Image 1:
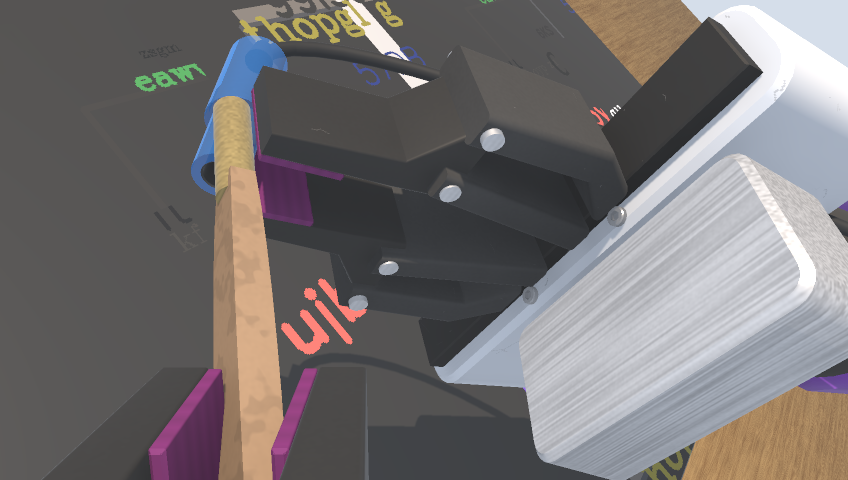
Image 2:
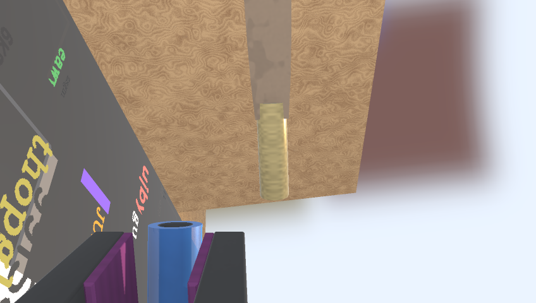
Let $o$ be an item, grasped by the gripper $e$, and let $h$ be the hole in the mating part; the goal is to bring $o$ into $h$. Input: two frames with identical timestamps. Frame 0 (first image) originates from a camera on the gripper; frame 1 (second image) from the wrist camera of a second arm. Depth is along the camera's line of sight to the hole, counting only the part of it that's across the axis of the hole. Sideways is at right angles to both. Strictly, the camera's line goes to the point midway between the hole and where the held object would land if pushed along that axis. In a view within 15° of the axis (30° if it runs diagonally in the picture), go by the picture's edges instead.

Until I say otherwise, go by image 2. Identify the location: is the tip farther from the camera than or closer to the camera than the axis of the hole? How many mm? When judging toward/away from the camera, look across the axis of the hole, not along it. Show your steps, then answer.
Image 2: tip at (274, 195), hole at (175, 224)
Image 1: tip at (231, 109), hole at (219, 175)
Let g be the gap along the axis, d the offset away from image 2's camera, and s the offset to the right in image 2
s ≈ 19.0 mm
In image 2 it looks 5.0 mm out along the axis: 0.99 g + 0.15 d - 0.02 s = 5.0
In image 1 it looks -1.5 mm across the axis (right is positive): -1.0 d - 0.02 s = -1.5
Solving: g = 5.3 mm, d = 1.1 mm
Answer: 1.1 mm farther
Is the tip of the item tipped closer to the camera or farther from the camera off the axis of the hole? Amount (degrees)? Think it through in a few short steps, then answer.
If it were straight, the item would be seen about 85° from end-on
It's seen about 70° from end-on
Its rear end leans 85 - 70 = 15° closer to the camera, so its tip points farther from the camera
Answer: 15° farther
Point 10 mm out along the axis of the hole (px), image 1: (206, 212)
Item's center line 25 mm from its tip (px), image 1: (238, 234)
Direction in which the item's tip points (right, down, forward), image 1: [-0.21, -0.80, 0.57]
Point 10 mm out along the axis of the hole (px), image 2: (175, 171)
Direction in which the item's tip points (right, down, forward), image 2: [0.04, 0.97, 0.23]
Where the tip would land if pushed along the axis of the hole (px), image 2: (274, 222)
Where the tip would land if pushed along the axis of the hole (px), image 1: (238, 91)
